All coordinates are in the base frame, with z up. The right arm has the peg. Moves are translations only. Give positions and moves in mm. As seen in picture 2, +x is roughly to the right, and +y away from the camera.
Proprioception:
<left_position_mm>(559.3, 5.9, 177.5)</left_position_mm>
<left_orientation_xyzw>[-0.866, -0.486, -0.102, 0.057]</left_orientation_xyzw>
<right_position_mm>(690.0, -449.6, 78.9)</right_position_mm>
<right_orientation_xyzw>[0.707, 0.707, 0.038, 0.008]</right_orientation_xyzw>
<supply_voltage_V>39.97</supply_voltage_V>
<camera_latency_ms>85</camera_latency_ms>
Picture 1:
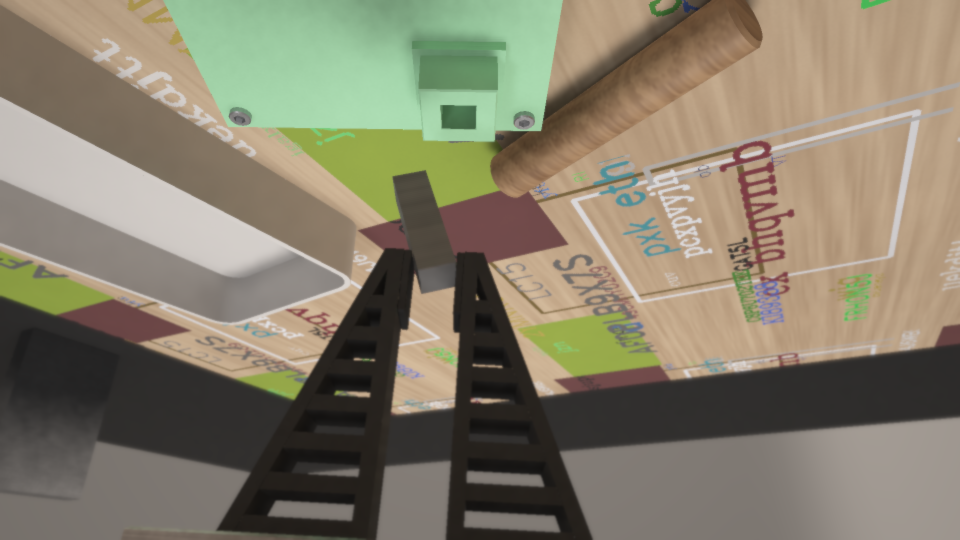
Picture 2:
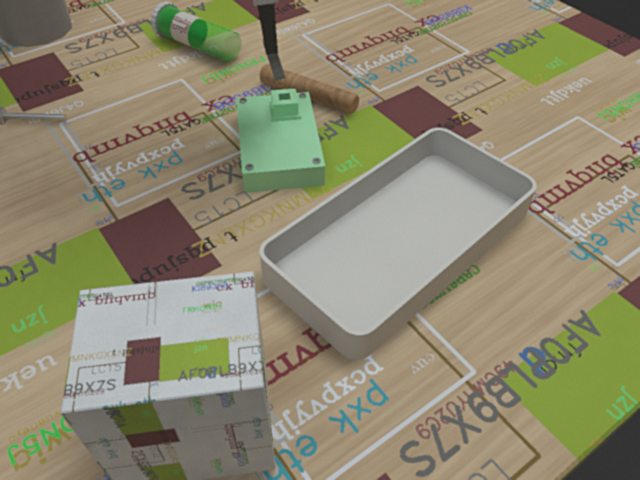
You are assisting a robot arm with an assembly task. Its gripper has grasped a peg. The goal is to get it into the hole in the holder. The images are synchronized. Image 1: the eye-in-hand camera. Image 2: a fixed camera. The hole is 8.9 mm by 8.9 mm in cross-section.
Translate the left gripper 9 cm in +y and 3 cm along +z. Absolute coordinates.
(559.3, 95.9, 207.5)
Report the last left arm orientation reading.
[-0.866, -0.486, -0.102, 0.057]
